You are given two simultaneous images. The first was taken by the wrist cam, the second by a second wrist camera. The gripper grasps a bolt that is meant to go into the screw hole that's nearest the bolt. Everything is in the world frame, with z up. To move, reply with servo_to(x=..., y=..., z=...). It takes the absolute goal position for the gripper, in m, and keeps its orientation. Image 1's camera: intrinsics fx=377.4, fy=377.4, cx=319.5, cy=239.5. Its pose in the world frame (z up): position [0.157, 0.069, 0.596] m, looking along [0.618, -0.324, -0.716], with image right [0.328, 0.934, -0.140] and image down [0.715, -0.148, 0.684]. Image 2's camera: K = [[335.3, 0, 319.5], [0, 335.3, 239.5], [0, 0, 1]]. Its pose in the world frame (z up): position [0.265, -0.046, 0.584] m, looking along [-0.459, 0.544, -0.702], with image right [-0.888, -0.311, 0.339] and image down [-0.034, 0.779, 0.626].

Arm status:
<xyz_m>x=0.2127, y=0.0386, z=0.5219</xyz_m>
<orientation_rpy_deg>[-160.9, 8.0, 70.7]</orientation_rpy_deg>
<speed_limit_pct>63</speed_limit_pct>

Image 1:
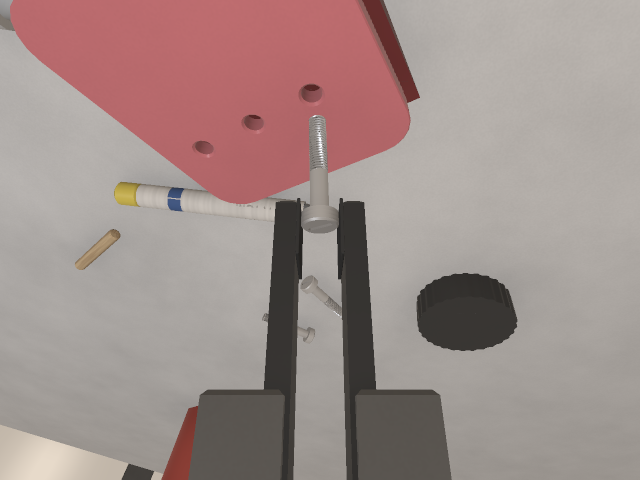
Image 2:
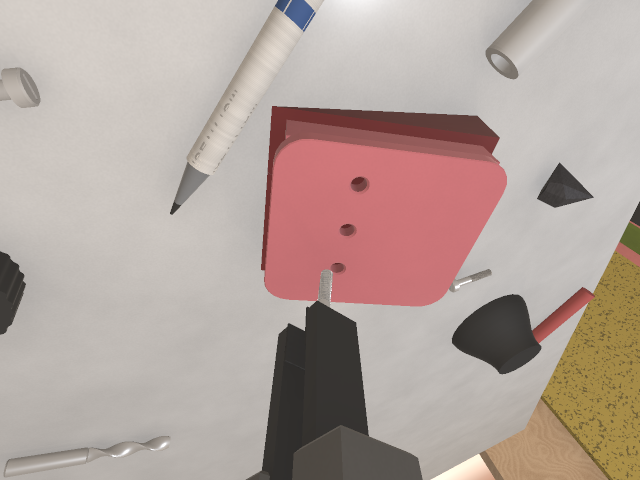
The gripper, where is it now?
x=0.2127, y=0.0386, z=0.5219

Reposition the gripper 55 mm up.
servo_to(x=0.2127, y=0.0386, z=0.5769)

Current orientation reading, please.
[-160.9, 8.0, 70.7]

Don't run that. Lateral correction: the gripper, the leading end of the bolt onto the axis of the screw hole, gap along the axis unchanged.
servo_to(x=0.2077, y=0.0389, z=0.5233)
